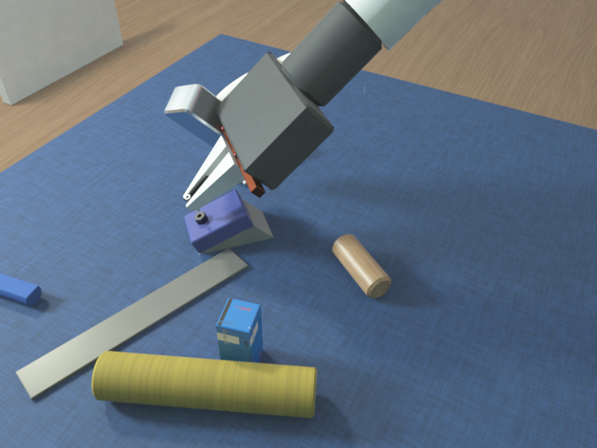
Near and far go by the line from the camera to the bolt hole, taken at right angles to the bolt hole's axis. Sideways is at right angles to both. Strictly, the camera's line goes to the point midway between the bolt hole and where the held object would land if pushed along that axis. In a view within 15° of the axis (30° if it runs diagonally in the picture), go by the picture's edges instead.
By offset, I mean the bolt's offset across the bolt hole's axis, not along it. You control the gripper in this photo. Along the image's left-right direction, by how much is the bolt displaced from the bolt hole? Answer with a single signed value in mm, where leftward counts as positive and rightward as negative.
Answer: -2 mm
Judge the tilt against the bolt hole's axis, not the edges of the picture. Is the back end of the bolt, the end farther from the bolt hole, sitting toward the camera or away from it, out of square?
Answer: Toward the camera
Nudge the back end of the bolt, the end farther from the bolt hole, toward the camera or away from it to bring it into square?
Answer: Away from it
